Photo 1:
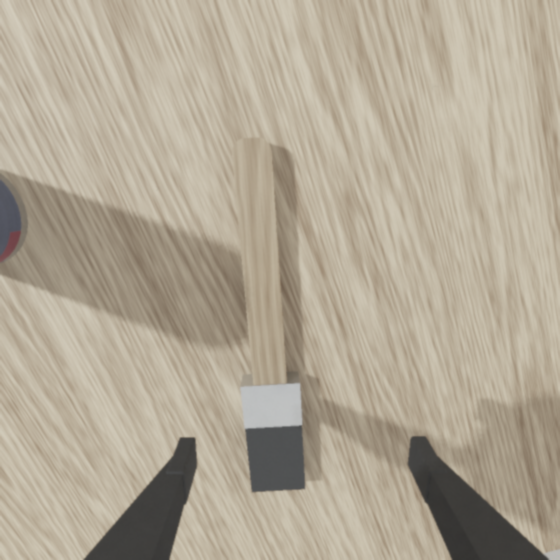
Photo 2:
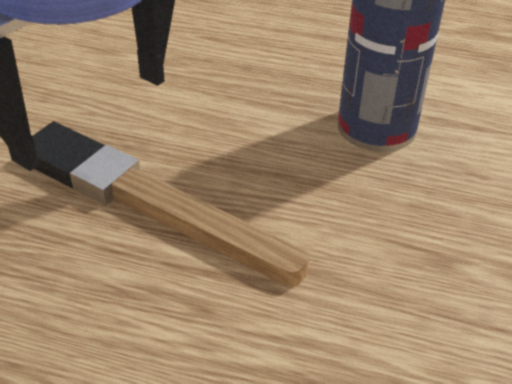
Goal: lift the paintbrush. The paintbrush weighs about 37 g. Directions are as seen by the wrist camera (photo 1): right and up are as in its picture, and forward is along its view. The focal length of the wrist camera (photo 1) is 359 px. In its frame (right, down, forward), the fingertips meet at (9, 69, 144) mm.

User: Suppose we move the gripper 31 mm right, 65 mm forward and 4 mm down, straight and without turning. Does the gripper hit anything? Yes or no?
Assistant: Yes

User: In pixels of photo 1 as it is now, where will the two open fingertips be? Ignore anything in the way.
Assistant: (276, 404) and (422, 404)

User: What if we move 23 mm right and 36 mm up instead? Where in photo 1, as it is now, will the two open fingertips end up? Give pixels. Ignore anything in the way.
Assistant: (255, 361) and (466, 361)

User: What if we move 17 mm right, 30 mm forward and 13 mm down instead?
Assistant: (245, 447) and (420, 447)
